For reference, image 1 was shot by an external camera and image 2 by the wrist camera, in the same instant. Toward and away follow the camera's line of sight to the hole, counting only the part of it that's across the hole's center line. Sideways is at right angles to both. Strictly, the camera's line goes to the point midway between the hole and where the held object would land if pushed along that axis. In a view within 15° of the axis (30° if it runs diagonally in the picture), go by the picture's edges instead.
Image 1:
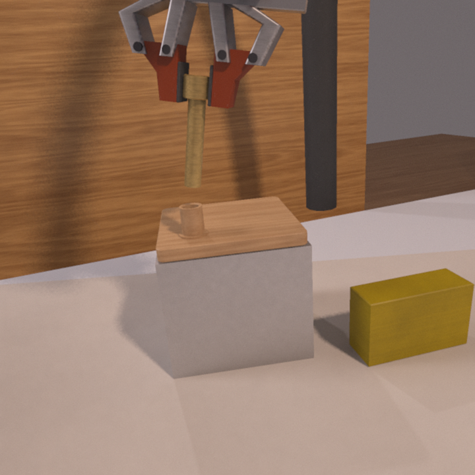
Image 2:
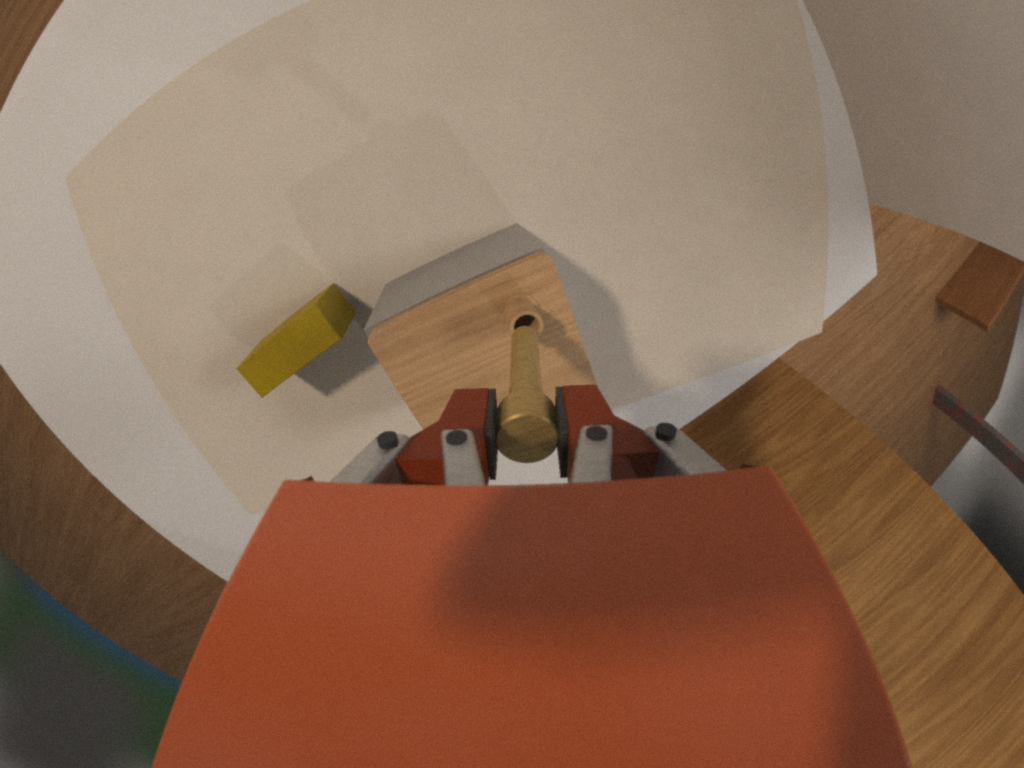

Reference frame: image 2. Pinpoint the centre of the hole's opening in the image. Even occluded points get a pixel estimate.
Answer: [526, 327]
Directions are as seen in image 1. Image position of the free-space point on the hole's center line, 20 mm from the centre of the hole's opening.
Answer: [186, 172]
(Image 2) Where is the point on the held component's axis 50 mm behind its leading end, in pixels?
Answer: [526, 419]
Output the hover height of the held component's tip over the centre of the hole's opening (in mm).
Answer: 12.3 mm
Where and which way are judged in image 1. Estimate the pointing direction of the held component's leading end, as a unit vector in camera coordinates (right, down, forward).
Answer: [-0.09, 0.92, 0.37]
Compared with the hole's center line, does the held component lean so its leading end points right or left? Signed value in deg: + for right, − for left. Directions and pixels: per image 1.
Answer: -9
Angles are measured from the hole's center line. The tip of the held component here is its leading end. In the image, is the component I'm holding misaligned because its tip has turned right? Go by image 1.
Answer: No
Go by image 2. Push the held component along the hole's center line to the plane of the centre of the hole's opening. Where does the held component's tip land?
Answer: [518, 325]
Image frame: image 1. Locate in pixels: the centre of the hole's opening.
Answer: [190, 205]
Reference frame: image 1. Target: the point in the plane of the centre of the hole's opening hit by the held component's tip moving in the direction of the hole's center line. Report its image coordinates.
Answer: [195, 206]
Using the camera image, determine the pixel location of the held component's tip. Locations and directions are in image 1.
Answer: [192, 185]
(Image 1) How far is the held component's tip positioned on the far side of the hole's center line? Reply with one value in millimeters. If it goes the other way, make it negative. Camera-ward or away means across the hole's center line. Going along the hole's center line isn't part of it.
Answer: -1.9
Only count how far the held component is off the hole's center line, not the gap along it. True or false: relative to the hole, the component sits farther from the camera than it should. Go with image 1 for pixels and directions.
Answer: False
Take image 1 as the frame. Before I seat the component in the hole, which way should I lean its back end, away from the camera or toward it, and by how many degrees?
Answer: Away from the camera, by 3 degrees.
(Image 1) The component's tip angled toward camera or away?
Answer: away
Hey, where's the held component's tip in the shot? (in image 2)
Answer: [524, 338]
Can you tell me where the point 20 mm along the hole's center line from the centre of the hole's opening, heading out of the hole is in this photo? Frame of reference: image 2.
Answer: [537, 348]
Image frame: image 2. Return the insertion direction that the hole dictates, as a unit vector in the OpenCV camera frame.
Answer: [-0.16, -0.49, 0.86]
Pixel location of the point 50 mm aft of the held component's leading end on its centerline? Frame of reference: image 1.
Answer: [197, 93]
